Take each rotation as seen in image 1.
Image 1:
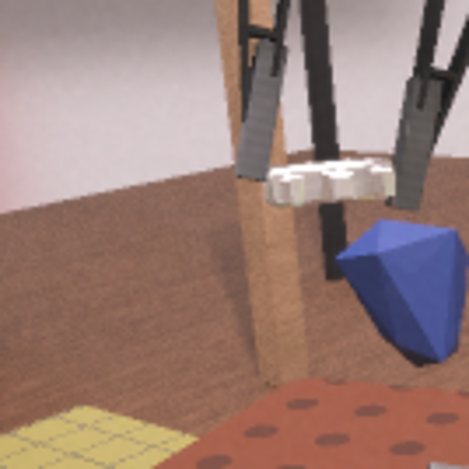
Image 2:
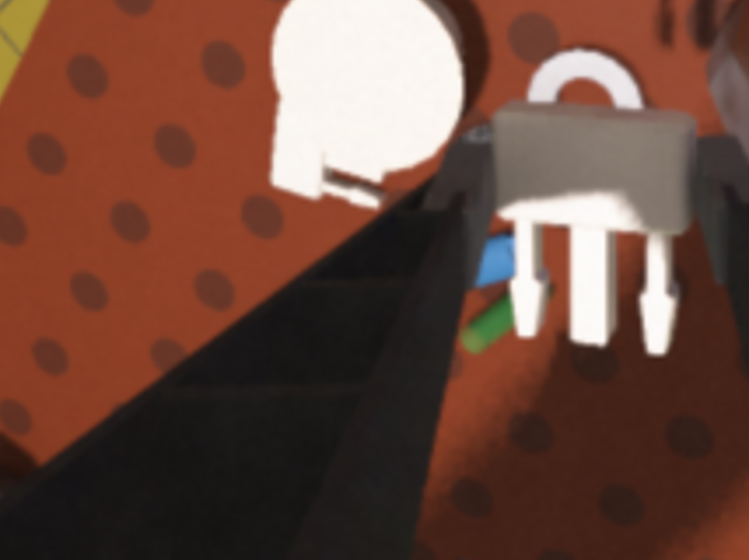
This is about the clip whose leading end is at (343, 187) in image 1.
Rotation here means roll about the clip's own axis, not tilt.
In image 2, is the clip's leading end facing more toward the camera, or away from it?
Away
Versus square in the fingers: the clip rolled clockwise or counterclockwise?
Counterclockwise
